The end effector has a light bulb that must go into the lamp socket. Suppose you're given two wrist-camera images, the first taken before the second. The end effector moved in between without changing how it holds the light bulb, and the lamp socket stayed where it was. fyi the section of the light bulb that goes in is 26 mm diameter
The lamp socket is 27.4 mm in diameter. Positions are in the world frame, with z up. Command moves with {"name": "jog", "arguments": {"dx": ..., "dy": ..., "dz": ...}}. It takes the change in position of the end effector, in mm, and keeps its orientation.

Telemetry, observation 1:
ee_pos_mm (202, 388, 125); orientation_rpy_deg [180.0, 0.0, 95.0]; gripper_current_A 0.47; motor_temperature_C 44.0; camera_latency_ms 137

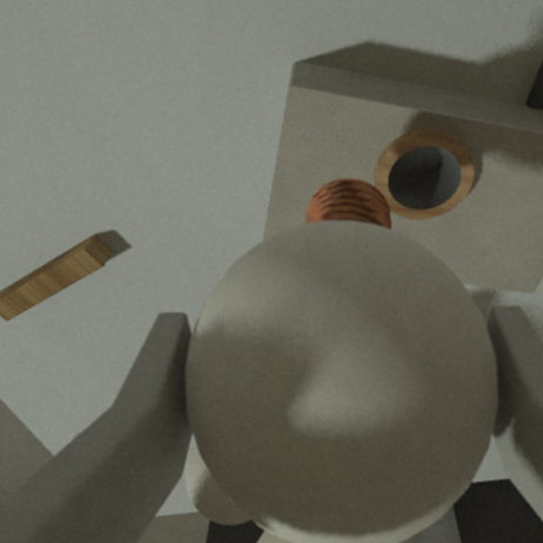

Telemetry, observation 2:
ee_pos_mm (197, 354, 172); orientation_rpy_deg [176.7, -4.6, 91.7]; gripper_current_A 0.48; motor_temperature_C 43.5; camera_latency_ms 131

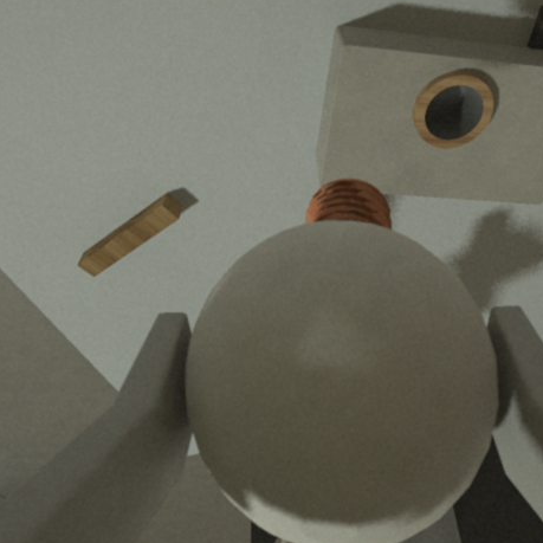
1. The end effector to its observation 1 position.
{"name": "jog", "arguments": {"dx": 5, "dy": 34, "dz": -47}}

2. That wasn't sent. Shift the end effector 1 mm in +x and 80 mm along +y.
{"name": "jog", "arguments": {"dx": 1, "dy": 80, "dz": 0}}
